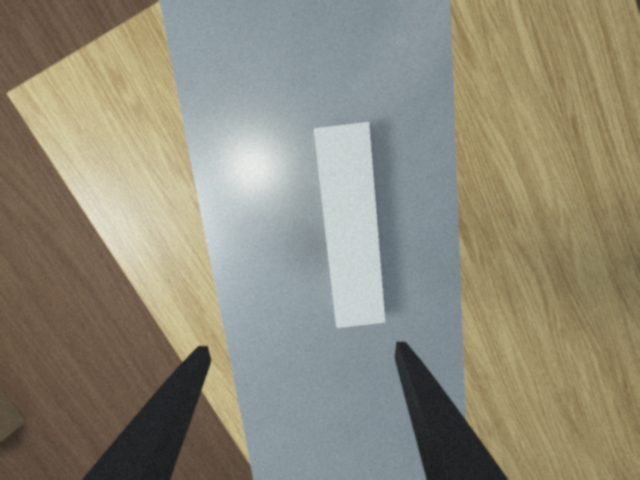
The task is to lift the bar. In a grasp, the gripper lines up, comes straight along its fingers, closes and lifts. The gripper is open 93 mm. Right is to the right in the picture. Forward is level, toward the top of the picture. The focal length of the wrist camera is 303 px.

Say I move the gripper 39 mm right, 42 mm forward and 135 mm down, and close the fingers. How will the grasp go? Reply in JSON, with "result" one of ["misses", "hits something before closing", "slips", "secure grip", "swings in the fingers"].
{"result": "secure grip"}

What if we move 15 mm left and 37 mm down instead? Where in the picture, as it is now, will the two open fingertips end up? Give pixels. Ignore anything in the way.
(206, 319) and (356, 317)

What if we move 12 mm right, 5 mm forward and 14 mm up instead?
(224, 359) and (430, 355)
